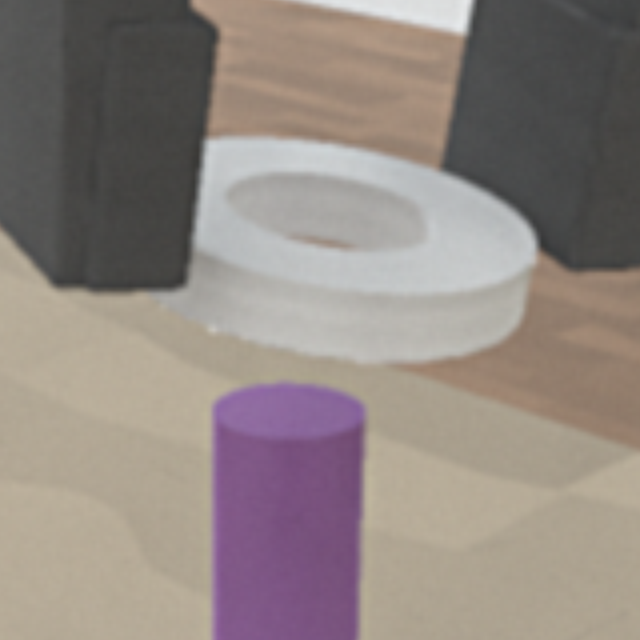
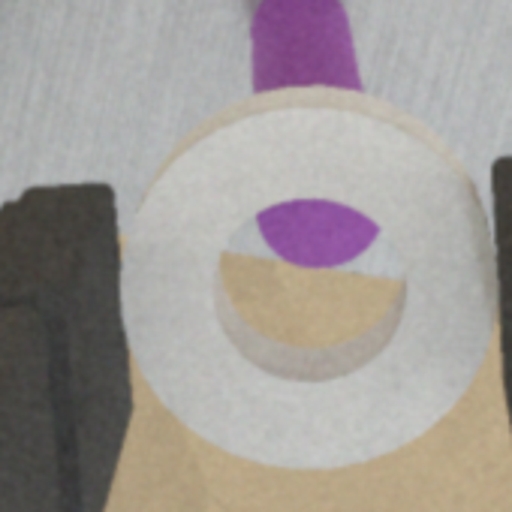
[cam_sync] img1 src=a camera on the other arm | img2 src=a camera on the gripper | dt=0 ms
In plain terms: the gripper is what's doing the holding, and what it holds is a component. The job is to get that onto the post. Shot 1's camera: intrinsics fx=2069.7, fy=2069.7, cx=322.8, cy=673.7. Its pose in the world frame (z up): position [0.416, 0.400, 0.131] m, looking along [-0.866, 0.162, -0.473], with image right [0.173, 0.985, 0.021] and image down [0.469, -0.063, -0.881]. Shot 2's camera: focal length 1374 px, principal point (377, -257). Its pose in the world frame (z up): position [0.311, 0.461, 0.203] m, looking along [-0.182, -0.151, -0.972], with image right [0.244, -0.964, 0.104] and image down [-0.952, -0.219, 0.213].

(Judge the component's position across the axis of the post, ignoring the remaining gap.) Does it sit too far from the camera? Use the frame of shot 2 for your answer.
No.
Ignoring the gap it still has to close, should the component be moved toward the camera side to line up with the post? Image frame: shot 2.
No
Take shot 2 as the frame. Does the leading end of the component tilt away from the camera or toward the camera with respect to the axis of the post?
Away
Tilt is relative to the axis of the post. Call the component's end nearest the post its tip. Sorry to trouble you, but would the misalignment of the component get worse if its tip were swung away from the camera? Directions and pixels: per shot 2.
Yes
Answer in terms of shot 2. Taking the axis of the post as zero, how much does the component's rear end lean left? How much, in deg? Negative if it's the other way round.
4.8
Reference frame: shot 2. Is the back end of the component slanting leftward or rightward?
It slants leftward.
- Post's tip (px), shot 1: (288, 409)
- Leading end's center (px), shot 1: (320, 276)
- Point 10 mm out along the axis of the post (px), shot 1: (290, 311)
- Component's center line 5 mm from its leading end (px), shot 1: (328, 225)
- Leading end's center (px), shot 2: (312, 260)
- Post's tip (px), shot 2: (321, 210)
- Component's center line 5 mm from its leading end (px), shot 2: (310, 283)
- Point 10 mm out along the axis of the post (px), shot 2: (327, 260)
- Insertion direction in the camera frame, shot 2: [-0.10, -0.21, 0.97]
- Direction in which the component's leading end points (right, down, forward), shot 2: [-0.01, -0.10, 0.99]
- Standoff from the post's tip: 14 mm
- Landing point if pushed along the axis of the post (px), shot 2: (305, 190)
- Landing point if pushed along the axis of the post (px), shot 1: (317, 416)
